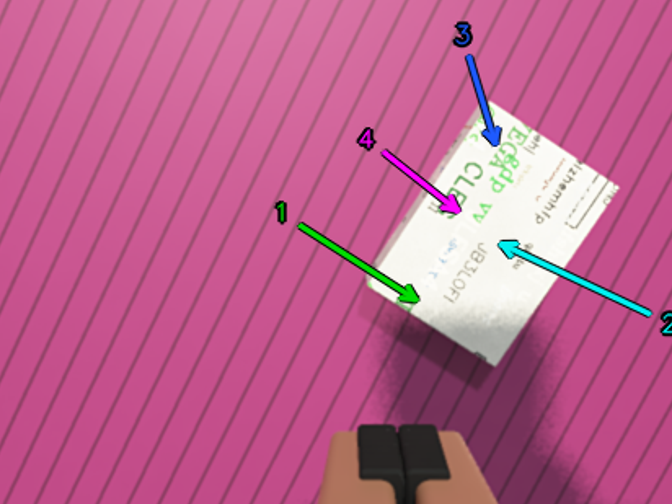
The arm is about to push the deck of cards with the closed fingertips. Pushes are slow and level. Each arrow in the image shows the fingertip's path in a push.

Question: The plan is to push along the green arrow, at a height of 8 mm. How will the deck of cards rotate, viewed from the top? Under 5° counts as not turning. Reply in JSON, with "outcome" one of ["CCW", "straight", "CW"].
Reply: {"outcome": "CCW"}
